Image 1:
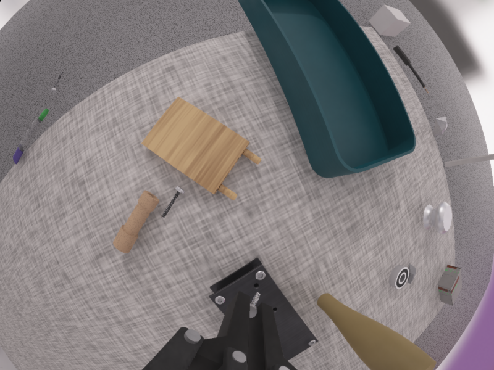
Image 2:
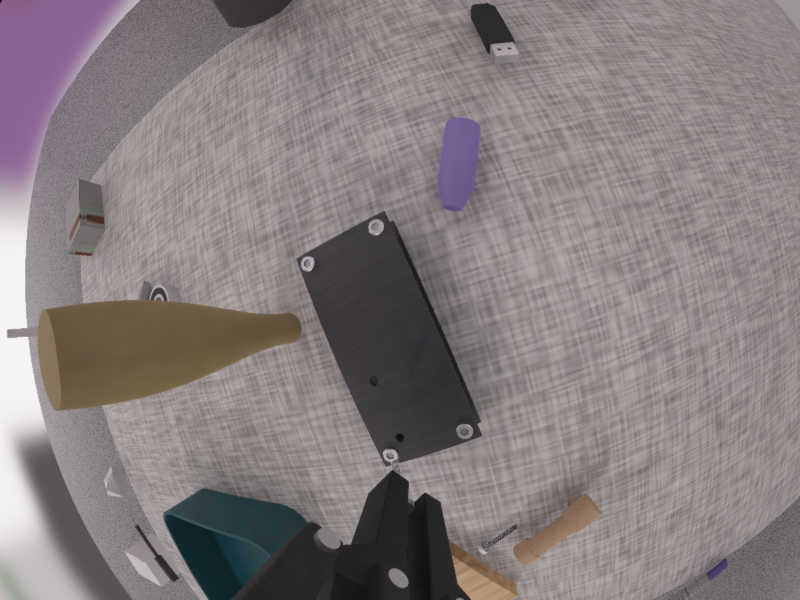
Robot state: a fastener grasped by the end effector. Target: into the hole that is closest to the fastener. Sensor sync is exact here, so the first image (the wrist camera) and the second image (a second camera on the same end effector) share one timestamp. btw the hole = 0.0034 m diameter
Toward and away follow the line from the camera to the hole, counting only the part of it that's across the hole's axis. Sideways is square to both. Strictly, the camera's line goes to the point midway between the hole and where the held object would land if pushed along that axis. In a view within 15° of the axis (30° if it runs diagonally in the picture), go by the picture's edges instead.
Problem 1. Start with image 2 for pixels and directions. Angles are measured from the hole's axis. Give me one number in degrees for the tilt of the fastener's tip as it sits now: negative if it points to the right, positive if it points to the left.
+21°
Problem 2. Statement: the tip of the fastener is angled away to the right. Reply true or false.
false
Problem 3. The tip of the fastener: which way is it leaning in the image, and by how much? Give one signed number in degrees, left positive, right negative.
21°
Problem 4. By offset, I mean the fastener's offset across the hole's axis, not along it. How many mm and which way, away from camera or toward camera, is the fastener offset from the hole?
2 mm away from the camera.
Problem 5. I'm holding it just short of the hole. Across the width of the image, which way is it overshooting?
To the right.
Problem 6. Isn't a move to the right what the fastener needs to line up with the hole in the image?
No
